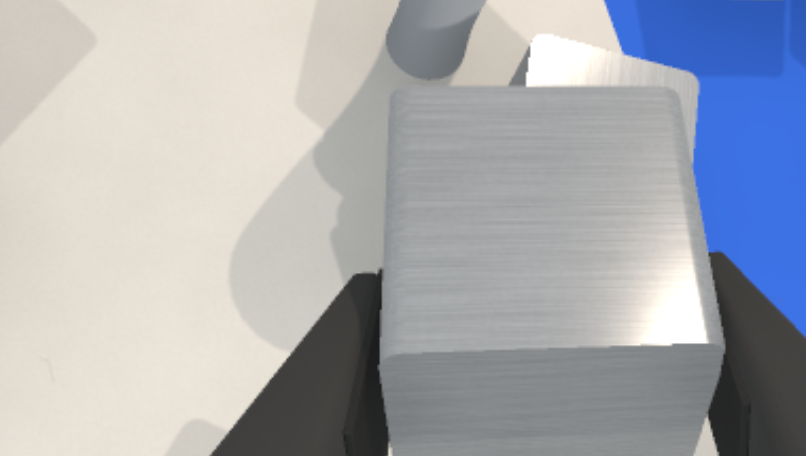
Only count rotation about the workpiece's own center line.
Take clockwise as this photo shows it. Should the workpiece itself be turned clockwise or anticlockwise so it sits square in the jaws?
Anticlockwise
